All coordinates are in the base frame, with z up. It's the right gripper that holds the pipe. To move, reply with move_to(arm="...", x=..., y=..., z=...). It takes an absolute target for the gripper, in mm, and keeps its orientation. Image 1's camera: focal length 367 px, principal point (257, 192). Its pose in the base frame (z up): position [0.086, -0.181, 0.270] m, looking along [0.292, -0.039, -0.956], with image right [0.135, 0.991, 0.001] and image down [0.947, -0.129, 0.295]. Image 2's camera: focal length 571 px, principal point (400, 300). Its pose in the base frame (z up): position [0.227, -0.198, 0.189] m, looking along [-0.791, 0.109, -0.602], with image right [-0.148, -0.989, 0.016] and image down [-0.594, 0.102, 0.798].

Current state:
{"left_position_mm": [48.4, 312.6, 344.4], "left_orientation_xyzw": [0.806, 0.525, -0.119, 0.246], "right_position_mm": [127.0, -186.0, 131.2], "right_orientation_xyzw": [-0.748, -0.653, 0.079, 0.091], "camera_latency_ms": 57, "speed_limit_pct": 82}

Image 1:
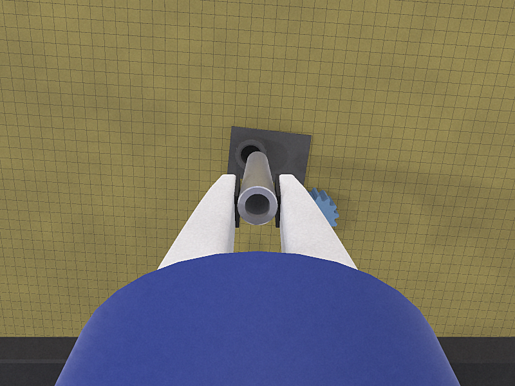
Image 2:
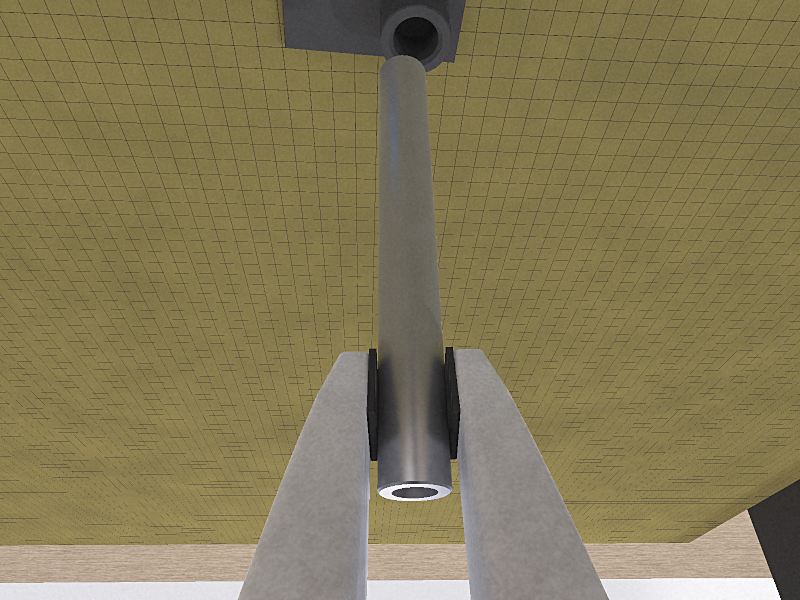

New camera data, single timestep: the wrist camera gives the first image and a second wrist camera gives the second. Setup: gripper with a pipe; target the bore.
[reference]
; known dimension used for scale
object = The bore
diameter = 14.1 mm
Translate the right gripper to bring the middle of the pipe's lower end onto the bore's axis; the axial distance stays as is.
move_to(arm="right", x=126.2, y=-190.4, z=131.2)
